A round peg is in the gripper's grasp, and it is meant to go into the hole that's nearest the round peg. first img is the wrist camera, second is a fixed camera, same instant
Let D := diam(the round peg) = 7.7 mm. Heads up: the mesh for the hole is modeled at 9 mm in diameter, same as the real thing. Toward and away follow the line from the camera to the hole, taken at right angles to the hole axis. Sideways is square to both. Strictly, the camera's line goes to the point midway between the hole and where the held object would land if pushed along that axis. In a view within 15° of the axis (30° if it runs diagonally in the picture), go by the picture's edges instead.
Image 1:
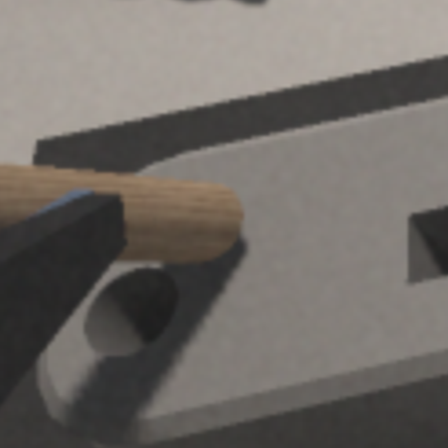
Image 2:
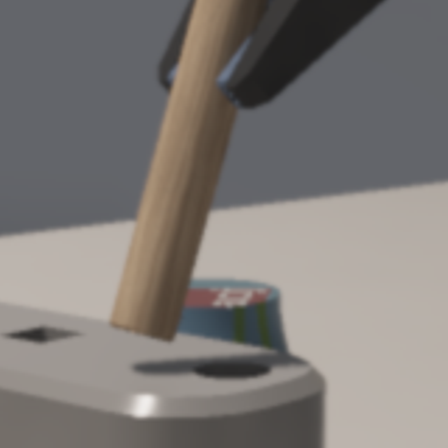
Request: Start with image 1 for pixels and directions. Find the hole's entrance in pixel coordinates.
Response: (131, 311)
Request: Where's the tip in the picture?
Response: (207, 222)
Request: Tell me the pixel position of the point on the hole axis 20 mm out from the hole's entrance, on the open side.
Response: (16, 237)
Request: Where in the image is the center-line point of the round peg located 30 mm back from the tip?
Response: (8, 213)
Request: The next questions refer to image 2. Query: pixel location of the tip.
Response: (140, 334)
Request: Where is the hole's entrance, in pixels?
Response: (231, 370)
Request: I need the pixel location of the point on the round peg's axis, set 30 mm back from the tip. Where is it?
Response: (212, 71)
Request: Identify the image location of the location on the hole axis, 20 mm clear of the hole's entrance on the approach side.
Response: (232, 191)
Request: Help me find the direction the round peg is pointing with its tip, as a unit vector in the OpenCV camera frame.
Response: [-0.26, 0.95, 0.16]
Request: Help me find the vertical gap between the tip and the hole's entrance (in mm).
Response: 4 mm
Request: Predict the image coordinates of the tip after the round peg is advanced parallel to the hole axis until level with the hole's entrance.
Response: (141, 368)
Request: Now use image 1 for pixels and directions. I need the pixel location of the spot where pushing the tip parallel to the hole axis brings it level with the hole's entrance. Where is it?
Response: (225, 236)
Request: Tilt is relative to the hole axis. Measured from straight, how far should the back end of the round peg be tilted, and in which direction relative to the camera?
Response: 11°, away from the camera
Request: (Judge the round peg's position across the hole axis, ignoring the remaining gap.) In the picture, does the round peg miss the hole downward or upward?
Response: It misses upward in the picture.
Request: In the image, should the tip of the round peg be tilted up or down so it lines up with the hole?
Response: down
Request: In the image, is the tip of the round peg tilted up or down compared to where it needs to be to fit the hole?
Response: up
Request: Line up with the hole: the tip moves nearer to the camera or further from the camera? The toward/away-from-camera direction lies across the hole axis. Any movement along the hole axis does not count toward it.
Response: further
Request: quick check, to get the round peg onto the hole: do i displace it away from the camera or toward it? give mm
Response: away from the camera, 2 mm
